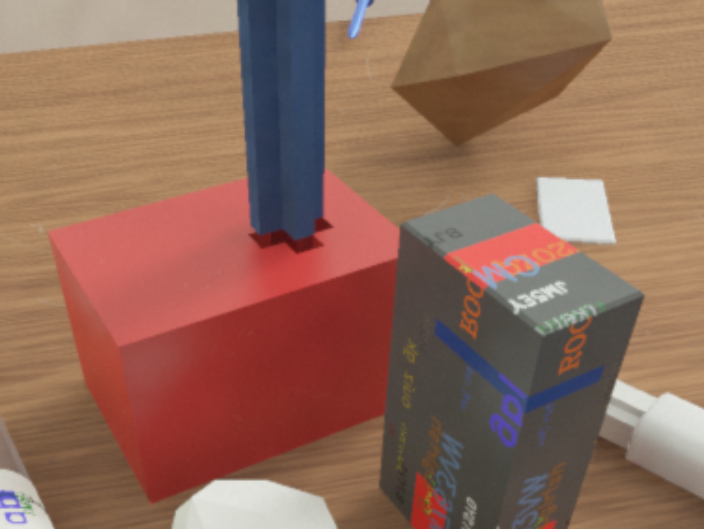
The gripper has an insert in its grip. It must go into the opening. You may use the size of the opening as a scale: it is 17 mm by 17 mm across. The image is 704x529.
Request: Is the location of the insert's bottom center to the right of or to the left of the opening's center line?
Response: left
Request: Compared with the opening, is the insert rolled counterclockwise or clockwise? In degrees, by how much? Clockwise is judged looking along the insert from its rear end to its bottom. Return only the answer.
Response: 0°
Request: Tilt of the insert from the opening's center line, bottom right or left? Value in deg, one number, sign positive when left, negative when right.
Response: 0
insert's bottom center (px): (287,220)
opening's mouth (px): (291,230)
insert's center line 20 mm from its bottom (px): (284,126)
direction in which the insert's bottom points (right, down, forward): [0.03, 0.71, 0.71]
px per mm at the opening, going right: 4.8
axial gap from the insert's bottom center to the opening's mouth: 2.2 mm
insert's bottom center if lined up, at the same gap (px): (291,221)
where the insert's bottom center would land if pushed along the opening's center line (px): (287,230)
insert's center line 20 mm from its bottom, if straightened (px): (285,126)
